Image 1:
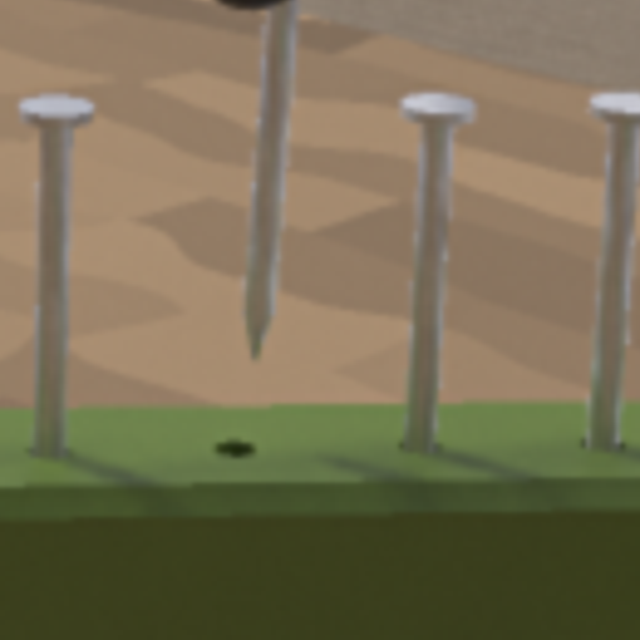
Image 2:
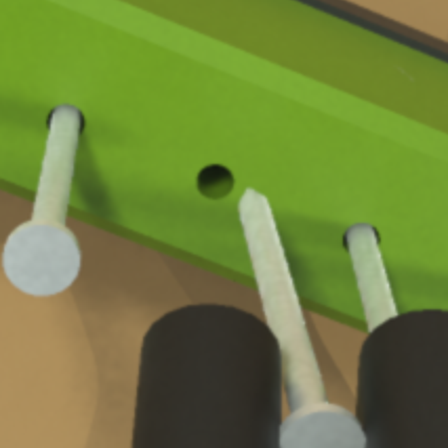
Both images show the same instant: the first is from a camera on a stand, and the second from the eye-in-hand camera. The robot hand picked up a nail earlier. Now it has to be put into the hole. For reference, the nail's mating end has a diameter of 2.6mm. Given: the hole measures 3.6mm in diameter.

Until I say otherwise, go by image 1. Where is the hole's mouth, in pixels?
(235, 449)

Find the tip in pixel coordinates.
(254, 360)

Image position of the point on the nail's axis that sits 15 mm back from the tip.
(269, 179)

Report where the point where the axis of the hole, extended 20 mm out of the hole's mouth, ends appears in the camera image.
(244, 211)

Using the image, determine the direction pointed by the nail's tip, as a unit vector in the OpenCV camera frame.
[-0.06, 0.96, 0.27]

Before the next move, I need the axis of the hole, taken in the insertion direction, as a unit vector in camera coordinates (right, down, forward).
[-0.02, 0.95, 0.31]

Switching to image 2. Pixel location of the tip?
(248, 189)

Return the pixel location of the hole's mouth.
(215, 181)

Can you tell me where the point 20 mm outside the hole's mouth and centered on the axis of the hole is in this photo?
(221, 279)

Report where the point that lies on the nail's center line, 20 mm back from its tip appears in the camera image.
(276, 288)

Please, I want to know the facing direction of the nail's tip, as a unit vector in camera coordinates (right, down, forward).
[-0.06, -0.22, 0.97]

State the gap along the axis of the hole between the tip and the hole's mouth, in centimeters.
0.7

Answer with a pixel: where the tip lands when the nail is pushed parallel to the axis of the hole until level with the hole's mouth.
(245, 161)

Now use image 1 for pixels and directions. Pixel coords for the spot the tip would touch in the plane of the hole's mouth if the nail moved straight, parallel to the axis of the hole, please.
(251, 436)

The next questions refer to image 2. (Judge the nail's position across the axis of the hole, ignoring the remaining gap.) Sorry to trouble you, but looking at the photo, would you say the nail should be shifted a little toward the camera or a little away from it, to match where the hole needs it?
away

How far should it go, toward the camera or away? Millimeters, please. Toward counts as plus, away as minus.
-2 mm

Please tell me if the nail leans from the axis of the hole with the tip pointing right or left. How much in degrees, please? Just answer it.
3° left

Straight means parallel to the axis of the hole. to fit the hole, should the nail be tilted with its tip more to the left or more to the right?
right

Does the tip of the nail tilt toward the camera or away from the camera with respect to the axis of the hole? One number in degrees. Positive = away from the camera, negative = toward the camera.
1

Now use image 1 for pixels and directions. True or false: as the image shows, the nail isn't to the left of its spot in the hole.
True
